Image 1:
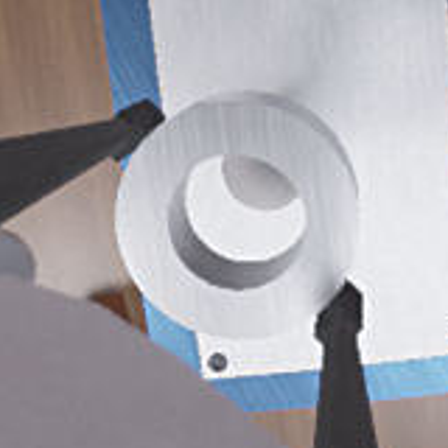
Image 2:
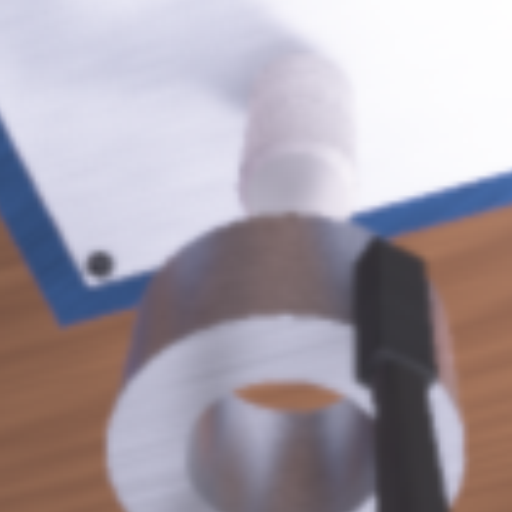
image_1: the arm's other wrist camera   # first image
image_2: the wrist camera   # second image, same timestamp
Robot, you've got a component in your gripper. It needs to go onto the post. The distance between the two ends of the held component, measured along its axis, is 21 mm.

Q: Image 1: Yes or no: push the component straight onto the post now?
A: Yes. It's lined up and straight, so guide it straight on.
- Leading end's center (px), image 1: (247, 200)
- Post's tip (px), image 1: (264, 169)
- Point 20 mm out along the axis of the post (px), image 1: (256, 184)
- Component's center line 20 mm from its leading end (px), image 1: (236, 222)
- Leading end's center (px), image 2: (291, 343)
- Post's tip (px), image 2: (298, 195)
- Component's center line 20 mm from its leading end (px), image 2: (286, 451)
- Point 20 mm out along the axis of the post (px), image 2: (294, 268)
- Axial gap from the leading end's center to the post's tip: 37 mm
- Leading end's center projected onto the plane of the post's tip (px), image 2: (299, 195)
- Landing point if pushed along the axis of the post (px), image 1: (264, 170)
